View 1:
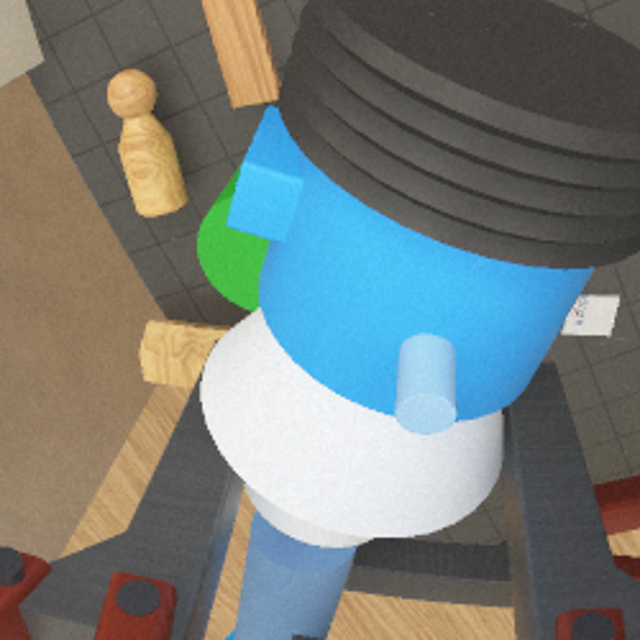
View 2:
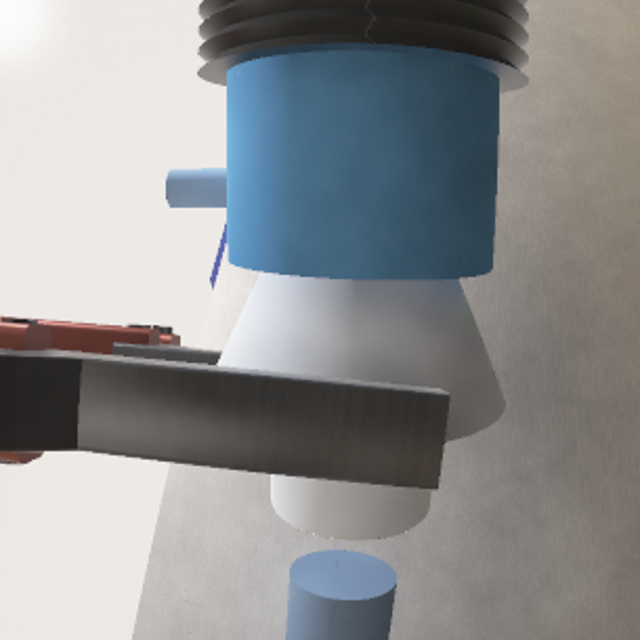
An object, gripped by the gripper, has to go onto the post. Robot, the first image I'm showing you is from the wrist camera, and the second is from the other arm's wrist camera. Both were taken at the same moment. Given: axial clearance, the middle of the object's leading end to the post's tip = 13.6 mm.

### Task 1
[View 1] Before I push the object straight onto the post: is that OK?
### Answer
Not yet. Swing the object's tail end 8° left, pivoting on its leading end. Shift the object 1 mm left. Then slide it straight on.
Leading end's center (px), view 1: (322, 481)
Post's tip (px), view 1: (305, 529)
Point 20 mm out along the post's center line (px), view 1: (322, 455)
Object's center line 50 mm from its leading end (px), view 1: (435, 234)
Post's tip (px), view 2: (343, 573)
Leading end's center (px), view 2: (350, 499)
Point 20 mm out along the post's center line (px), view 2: (353, 459)
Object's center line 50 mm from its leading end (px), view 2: (362, 169)
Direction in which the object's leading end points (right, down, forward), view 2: [-0.01, 0.95, 0.32]
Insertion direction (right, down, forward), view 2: [-0.05, 0.98, 0.20]
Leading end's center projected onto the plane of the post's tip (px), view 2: (343, 575)
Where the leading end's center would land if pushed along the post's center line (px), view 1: (310, 530)
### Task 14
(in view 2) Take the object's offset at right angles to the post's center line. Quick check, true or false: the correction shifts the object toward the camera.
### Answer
False
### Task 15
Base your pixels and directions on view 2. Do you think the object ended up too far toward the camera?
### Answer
Yes
